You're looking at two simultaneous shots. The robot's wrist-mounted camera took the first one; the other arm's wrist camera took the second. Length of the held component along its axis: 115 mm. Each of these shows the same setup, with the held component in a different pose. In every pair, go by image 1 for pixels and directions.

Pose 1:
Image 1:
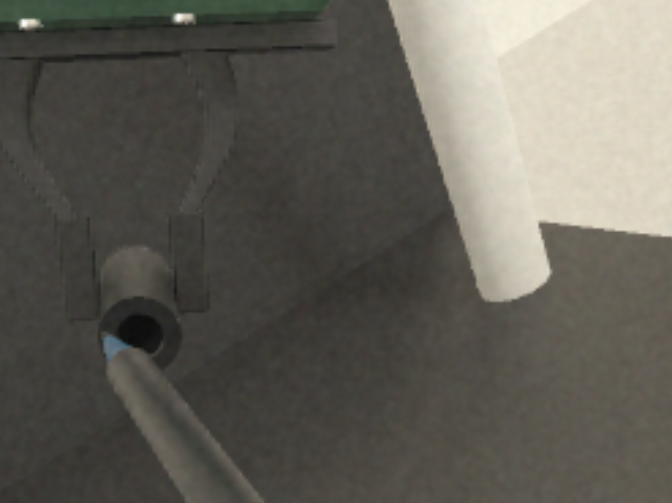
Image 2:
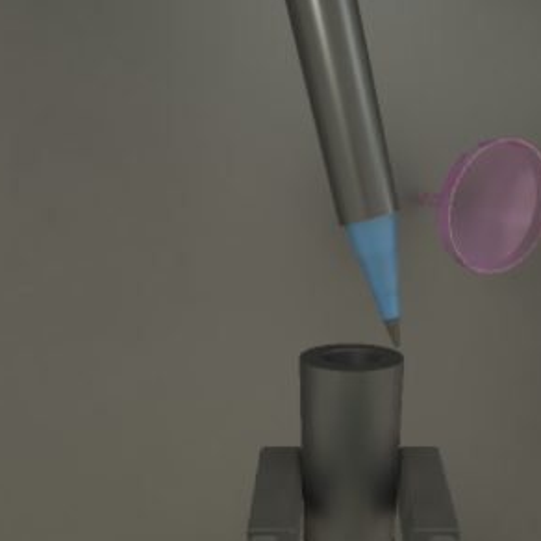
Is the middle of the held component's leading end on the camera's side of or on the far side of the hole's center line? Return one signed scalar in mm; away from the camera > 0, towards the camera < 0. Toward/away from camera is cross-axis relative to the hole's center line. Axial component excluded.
-1.8
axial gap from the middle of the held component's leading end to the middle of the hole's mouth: 2.6 mm

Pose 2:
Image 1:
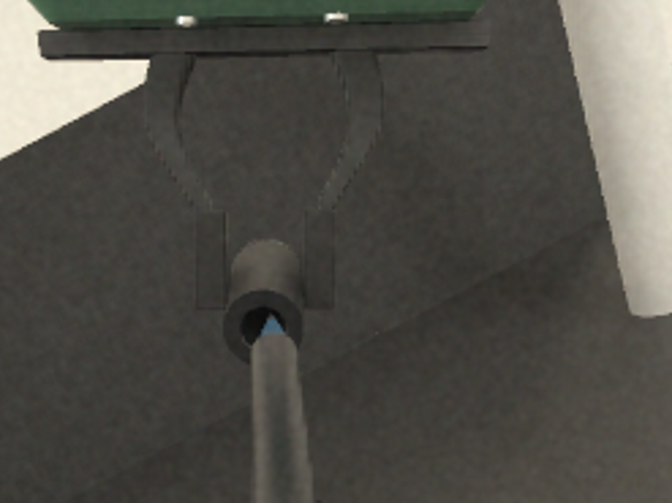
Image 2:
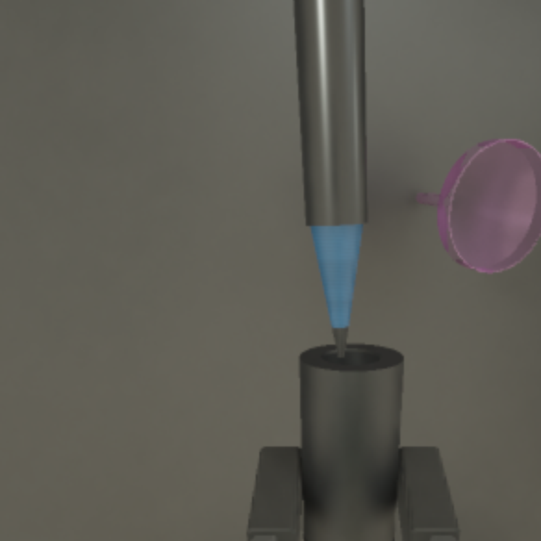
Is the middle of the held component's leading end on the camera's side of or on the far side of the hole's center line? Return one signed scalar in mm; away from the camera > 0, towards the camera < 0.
-3.8
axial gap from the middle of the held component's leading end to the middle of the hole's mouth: 0.9 mm

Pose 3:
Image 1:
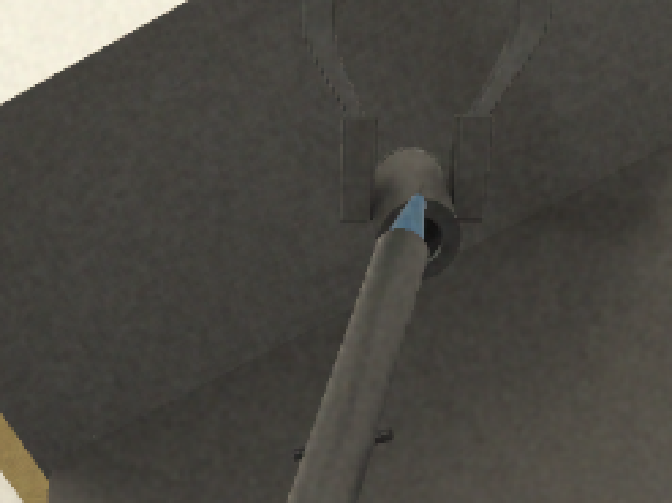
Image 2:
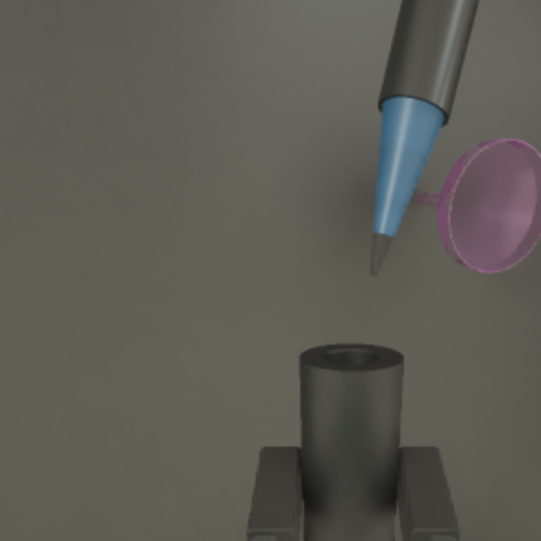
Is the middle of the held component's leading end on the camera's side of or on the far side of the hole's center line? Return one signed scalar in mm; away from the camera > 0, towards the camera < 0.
-18.5
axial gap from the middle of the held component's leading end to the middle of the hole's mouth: 17.7 mm
